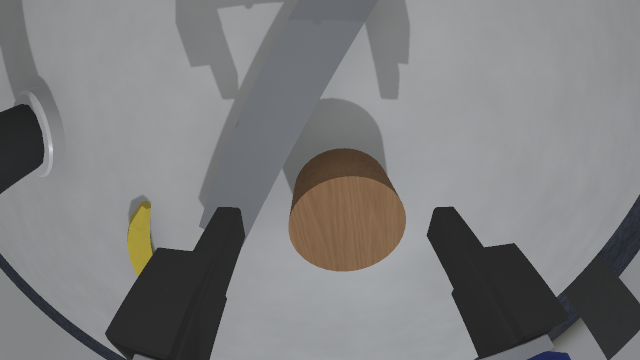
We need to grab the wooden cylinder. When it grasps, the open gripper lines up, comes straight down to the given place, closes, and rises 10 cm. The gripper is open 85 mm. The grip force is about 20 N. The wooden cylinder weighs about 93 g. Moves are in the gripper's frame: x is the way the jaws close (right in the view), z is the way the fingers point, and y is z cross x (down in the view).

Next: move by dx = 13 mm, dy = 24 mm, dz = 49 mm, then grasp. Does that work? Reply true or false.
true

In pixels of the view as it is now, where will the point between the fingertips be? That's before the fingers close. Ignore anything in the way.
(351, 208)

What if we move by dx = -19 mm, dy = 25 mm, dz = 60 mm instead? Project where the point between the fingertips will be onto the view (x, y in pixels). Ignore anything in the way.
(303, 201)

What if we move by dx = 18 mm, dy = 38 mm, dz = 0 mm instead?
(368, 280)

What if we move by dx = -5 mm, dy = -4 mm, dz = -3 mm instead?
(329, 218)

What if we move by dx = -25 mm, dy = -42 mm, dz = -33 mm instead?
(258, 164)

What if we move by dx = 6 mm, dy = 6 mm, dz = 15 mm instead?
(347, 214)

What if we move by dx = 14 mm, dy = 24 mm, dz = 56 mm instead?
(352, 203)

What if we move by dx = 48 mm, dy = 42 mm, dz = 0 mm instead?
(418, 281)

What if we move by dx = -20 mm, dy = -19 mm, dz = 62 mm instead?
(300, 138)
